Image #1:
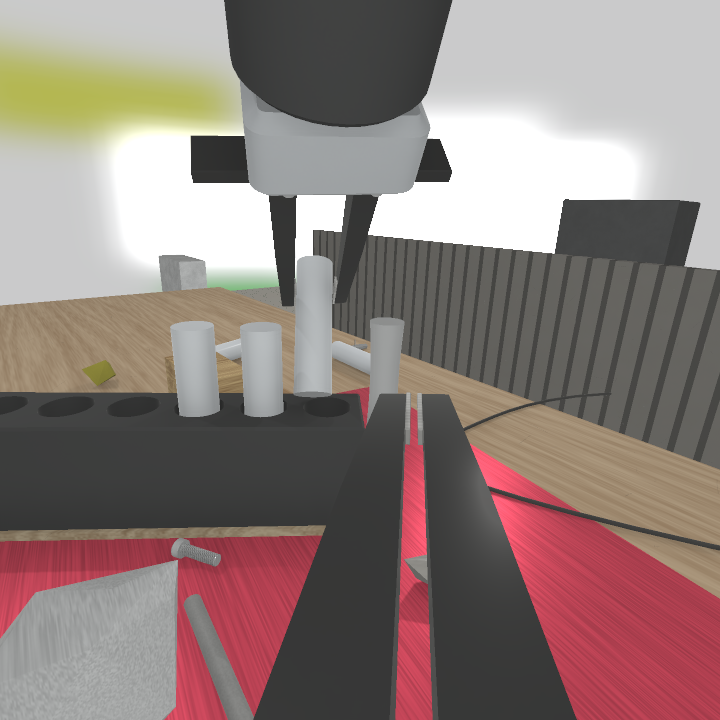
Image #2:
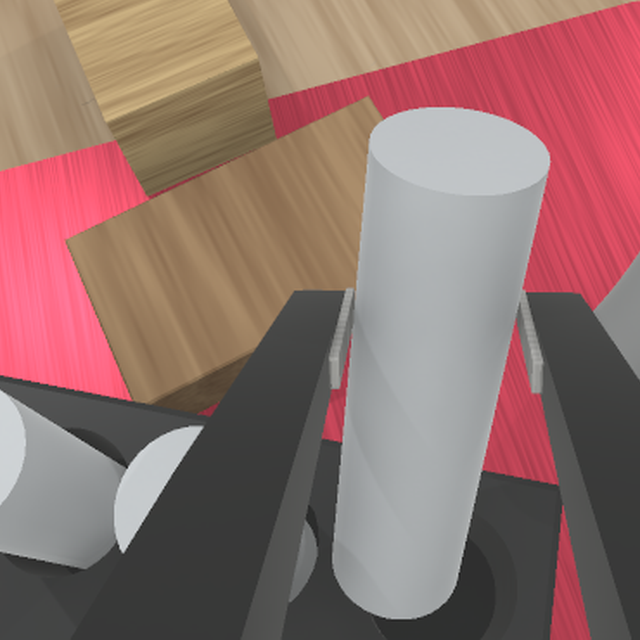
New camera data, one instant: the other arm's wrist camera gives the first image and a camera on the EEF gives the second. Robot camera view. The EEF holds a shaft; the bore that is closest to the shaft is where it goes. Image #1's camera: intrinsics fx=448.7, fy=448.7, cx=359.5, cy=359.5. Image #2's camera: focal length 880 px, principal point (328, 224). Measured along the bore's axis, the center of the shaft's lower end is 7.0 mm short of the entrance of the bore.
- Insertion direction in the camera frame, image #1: [-0.03, 0.95, 0.32]
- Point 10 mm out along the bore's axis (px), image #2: (443, 578)
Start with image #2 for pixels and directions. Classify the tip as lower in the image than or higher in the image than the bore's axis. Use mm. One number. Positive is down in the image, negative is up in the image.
-3.0
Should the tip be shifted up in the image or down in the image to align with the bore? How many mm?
Down, 3.0 mm
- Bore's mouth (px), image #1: (327, 406)
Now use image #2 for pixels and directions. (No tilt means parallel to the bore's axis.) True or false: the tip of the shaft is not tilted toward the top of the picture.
True
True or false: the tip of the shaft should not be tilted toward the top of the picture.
False
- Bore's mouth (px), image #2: (439, 581)
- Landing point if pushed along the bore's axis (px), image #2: (394, 563)
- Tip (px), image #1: (312, 394)
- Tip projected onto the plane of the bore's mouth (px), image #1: (312, 405)
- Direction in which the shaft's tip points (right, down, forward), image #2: [-0.05, 0.83, 0.56]
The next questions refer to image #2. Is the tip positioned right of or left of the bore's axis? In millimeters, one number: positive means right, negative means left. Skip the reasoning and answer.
-7.9
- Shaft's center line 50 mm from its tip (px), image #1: (313, 311)
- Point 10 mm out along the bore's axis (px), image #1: (327, 390)
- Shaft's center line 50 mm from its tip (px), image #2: (429, 341)
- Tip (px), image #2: (395, 560)
